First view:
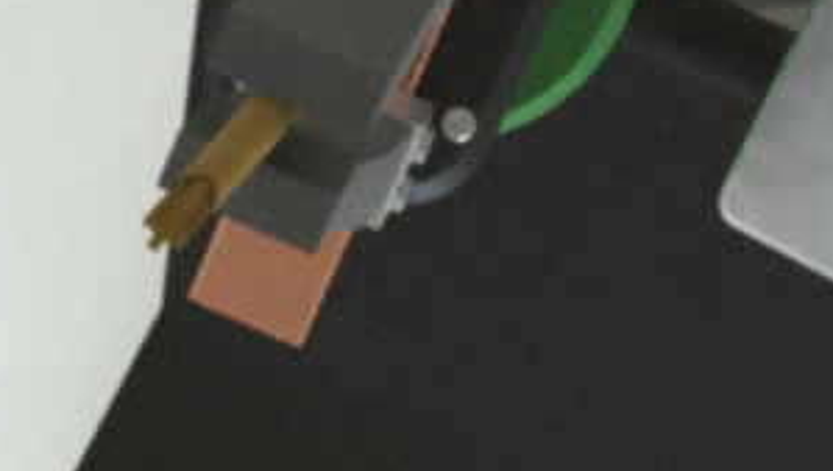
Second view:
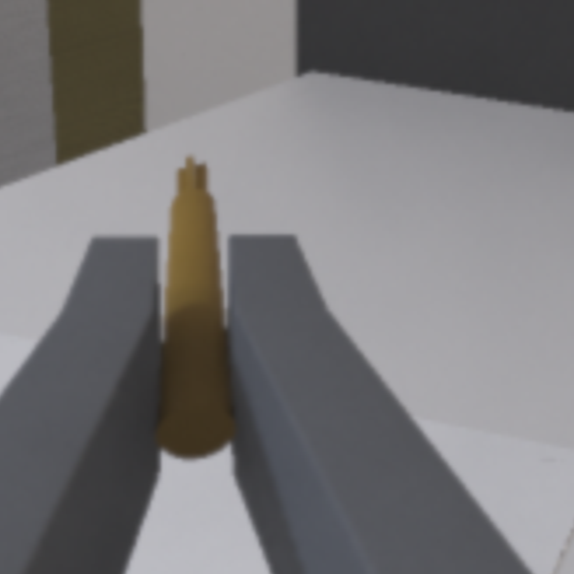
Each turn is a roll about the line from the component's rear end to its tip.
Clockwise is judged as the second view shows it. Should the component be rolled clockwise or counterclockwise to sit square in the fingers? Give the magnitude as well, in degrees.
Clockwise, 13 deg
